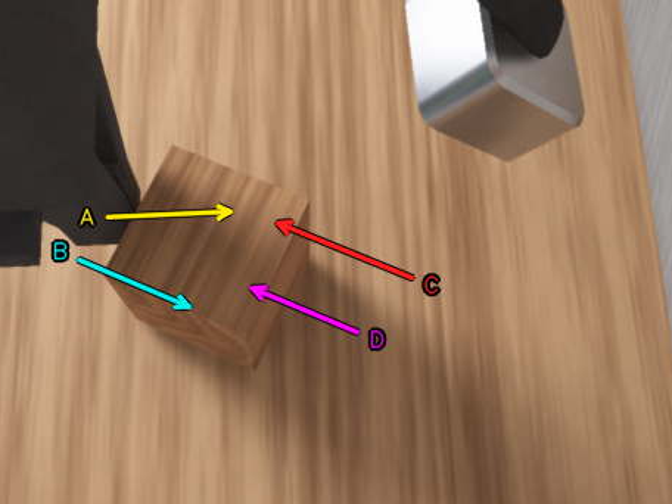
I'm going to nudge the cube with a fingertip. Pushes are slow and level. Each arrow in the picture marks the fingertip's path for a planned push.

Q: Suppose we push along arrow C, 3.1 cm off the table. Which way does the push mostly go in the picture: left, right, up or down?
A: left

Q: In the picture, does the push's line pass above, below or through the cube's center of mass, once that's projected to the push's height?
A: Above it

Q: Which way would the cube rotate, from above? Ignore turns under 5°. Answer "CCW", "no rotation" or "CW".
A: CCW
